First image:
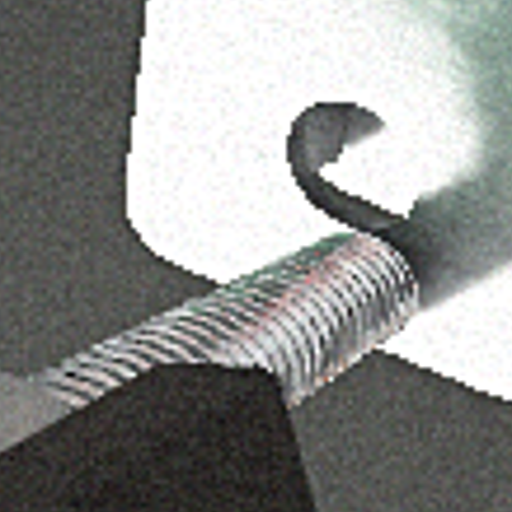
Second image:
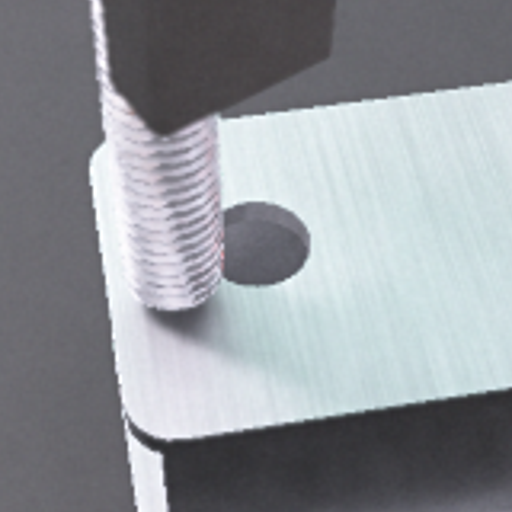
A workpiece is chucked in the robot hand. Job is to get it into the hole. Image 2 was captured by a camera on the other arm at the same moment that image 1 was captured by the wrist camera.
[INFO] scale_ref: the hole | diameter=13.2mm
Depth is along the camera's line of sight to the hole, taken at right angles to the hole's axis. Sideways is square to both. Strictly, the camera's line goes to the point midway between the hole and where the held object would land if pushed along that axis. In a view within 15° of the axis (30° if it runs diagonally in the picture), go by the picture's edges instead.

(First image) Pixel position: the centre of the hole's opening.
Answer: (351, 166)
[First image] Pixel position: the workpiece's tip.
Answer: (363, 284)
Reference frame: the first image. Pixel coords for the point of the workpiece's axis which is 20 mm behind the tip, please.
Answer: (251, 348)
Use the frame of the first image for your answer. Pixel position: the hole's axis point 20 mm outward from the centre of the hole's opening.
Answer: (238, 215)
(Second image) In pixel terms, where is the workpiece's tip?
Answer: (174, 271)
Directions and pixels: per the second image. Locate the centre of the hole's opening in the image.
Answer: (256, 243)
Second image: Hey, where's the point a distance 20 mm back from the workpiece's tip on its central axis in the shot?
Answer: (164, 154)
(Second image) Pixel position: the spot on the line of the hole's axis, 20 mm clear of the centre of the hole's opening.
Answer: (256, 129)
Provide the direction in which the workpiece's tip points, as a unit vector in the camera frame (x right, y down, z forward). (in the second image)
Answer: [0.01, 0.64, 0.77]
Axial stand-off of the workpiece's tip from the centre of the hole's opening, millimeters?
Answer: 3 mm
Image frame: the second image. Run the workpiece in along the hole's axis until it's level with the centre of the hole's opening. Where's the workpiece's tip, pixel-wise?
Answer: (175, 286)
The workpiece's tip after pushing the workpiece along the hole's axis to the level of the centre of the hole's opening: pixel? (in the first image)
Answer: (376, 276)
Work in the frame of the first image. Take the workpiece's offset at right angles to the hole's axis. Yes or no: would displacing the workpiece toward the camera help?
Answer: Yes
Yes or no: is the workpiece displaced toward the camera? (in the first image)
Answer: No
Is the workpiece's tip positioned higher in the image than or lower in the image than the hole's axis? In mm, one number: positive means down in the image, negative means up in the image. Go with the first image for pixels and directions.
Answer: 10
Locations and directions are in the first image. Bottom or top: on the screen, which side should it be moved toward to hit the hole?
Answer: top
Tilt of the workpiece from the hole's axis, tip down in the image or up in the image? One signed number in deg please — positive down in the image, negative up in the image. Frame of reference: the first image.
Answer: 0.5
